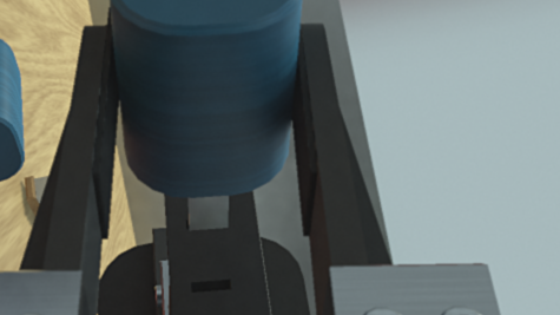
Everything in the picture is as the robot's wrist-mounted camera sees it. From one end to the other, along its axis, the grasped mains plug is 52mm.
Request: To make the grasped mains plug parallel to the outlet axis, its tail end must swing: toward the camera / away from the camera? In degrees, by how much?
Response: 0°
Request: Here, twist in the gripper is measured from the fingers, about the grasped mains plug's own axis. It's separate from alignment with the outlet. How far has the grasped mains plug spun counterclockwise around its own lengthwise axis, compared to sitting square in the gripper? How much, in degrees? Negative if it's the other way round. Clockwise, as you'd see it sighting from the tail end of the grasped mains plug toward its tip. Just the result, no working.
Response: +4
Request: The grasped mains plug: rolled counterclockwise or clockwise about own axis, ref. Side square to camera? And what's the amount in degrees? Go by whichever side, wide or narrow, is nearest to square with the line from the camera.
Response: counterclockwise, 4°
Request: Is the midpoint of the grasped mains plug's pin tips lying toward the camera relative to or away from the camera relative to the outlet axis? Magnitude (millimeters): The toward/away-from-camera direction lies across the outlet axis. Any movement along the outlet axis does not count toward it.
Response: away, 3.6 mm
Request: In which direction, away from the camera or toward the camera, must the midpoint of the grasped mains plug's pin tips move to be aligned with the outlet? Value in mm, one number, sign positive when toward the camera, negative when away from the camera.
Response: +3.6
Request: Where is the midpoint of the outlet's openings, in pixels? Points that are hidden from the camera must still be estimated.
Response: [208, 253]
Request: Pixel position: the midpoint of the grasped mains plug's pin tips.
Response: [205, 194]
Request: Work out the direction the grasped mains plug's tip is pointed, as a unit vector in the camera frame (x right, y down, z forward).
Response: [-0.01, 0.72, 0.69]
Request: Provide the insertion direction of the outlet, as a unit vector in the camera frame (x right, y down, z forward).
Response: [-0.01, 0.72, 0.69]
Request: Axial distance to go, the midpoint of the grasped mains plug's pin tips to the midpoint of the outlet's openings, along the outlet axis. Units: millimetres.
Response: 12.1 mm
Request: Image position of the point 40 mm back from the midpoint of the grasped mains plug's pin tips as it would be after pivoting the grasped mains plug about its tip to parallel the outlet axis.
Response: [203, 21]
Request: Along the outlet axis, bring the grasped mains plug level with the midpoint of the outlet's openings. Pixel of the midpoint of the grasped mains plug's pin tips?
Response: [205, 236]
